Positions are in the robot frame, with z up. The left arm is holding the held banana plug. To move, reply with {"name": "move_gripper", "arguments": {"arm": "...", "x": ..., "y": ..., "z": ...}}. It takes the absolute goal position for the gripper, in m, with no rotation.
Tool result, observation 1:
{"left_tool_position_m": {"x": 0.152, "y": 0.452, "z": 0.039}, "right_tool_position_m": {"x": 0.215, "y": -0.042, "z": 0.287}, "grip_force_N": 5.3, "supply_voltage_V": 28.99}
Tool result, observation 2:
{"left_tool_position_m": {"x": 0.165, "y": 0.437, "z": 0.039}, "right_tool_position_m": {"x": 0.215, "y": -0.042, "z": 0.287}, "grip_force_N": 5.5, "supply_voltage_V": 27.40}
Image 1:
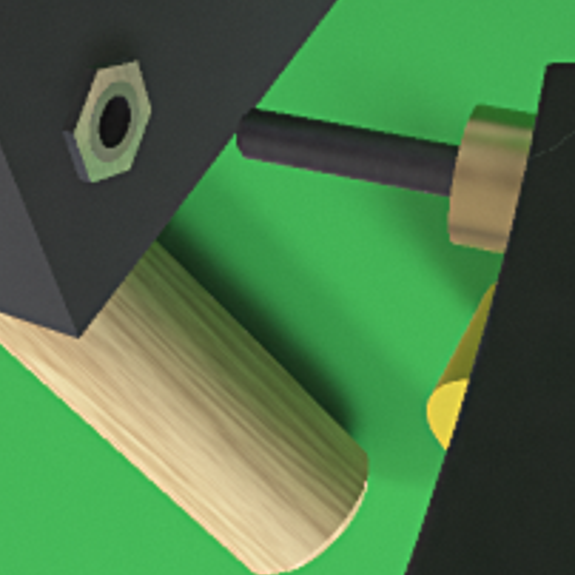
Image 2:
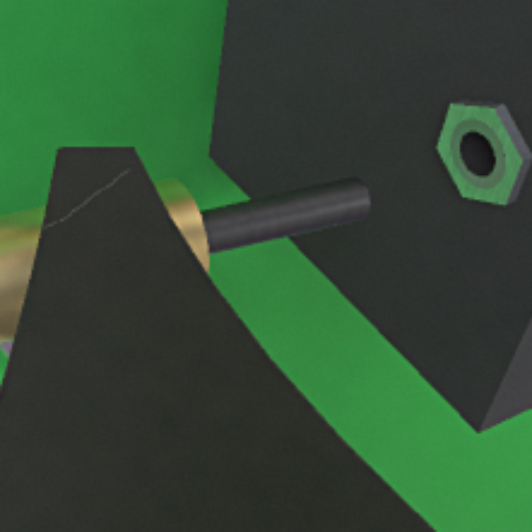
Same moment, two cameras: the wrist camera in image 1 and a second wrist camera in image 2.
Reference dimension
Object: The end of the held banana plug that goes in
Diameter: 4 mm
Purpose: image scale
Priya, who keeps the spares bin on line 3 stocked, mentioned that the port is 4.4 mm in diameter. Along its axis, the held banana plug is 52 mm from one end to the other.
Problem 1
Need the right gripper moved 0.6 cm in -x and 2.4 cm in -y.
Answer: {"name": "move_gripper", "arguments": {"arm": "right", "x": 0.209, "y": -0.066, "z": 0.287}}
